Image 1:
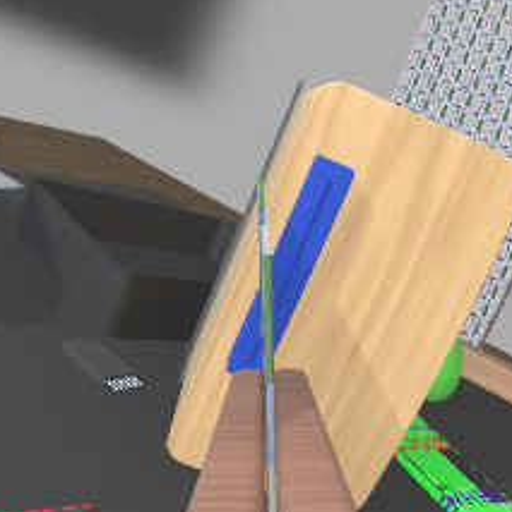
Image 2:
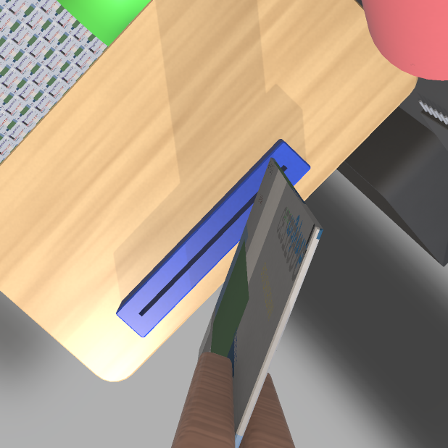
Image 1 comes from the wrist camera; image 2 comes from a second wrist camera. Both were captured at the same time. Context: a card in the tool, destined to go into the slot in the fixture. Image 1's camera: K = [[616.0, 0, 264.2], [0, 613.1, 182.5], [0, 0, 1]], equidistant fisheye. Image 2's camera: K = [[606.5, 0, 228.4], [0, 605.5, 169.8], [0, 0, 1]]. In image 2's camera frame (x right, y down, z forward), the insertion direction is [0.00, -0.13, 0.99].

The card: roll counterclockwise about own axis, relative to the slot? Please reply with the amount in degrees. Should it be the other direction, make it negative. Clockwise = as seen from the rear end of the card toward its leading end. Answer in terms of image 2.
24
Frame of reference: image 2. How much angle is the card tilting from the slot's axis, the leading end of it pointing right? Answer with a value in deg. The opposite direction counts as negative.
1
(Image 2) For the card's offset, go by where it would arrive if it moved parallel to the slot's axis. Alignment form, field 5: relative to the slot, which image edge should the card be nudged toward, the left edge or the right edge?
Left edge
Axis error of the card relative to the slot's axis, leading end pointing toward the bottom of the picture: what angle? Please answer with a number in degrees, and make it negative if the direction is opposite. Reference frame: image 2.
1
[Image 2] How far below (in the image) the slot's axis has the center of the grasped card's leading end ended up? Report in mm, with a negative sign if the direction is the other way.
3.5
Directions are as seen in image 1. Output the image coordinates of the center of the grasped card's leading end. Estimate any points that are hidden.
x=261, y=273
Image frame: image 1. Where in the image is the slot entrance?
x=288, y=276
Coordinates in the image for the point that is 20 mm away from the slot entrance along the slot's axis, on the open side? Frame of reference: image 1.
x=292, y=300
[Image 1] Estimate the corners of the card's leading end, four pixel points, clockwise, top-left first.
x=257, y=174, x=260, y=174, x=265, y=363, x=262, y=364
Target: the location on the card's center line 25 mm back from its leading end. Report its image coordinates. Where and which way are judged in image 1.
x=263, y=305
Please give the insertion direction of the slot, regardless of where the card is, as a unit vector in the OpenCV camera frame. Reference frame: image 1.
[0.00, -0.13, 0.99]
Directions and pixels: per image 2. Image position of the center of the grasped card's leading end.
x=235, y=255
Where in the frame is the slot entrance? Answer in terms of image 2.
x=211, y=241
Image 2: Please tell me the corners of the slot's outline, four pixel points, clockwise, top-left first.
x=281, y=167, x=284, y=171, x=144, y=313, x=141, y=310
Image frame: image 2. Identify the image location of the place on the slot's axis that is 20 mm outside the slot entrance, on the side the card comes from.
x=209, y=263
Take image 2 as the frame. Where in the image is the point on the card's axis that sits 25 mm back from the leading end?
x=236, y=284
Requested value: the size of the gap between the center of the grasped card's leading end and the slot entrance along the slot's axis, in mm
0.3 mm
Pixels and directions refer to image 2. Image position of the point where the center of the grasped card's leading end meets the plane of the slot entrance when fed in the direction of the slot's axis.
x=235, y=255
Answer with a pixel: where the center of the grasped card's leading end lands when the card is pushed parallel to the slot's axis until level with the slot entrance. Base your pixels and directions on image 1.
x=261, y=273
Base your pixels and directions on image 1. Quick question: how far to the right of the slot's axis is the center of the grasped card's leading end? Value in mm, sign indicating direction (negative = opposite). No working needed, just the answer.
-7.0
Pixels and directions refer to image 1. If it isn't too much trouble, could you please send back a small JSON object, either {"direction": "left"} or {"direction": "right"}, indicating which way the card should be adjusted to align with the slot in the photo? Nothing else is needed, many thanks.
{"direction": "right"}
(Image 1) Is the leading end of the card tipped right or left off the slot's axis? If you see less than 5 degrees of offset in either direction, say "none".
none
